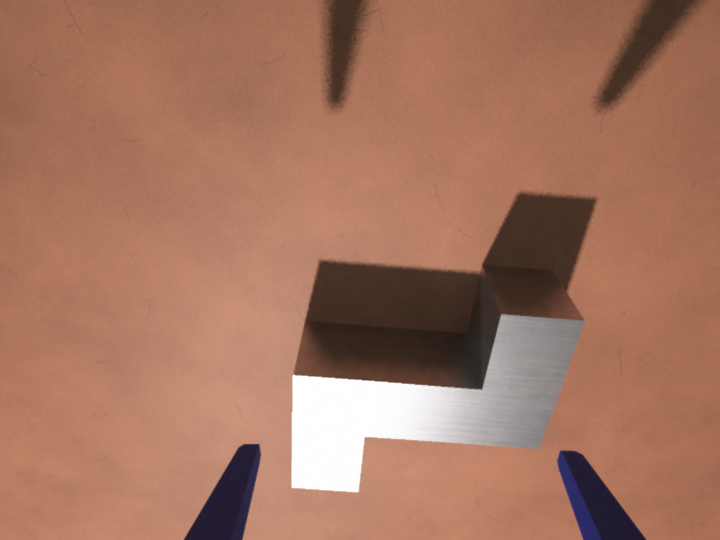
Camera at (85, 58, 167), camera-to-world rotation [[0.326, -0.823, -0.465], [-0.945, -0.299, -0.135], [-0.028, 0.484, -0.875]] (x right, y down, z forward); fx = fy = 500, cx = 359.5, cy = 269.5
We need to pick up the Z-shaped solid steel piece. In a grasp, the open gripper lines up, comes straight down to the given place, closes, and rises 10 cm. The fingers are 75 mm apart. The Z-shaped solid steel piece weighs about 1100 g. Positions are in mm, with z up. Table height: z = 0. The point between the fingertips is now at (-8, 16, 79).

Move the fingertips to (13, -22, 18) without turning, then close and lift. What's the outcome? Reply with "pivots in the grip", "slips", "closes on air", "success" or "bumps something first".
pivots in the grip
